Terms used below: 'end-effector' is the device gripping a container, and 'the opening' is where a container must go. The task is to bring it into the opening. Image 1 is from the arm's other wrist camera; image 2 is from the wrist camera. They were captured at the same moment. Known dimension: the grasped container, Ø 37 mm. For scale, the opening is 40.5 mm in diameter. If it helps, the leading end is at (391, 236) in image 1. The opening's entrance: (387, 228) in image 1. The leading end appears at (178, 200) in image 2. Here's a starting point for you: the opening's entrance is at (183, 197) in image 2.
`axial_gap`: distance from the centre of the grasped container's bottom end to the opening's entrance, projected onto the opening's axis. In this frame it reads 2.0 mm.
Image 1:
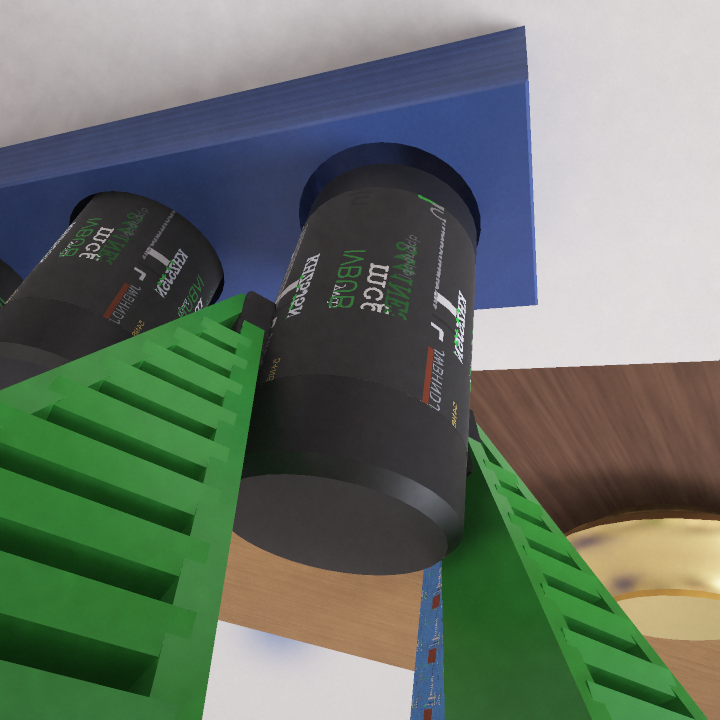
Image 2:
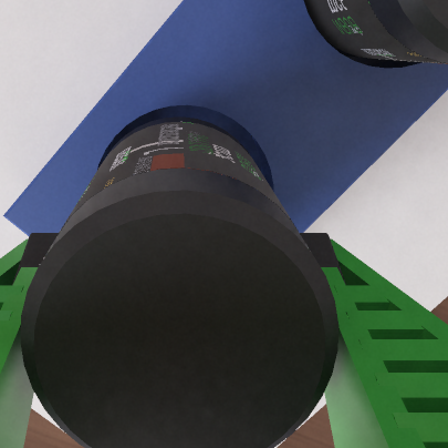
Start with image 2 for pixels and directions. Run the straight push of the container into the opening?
Yes. It's lined up and straight, so guide it straight in.
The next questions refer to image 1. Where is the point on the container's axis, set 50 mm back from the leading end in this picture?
(351, 426)
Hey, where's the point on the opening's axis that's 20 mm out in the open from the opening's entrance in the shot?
(374, 290)
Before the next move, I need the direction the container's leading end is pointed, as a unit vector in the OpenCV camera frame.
[0.17, -0.76, 0.63]
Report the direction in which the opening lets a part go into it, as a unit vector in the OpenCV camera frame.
[0.17, -0.76, 0.62]
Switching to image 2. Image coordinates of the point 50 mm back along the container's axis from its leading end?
(179, 290)
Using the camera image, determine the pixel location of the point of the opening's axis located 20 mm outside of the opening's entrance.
(184, 222)
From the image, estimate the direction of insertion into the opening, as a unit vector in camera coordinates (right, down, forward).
[0.00, -0.31, 0.95]
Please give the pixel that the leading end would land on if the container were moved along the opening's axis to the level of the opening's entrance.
(178, 198)
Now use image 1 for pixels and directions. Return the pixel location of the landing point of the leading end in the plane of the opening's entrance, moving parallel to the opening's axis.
(392, 230)
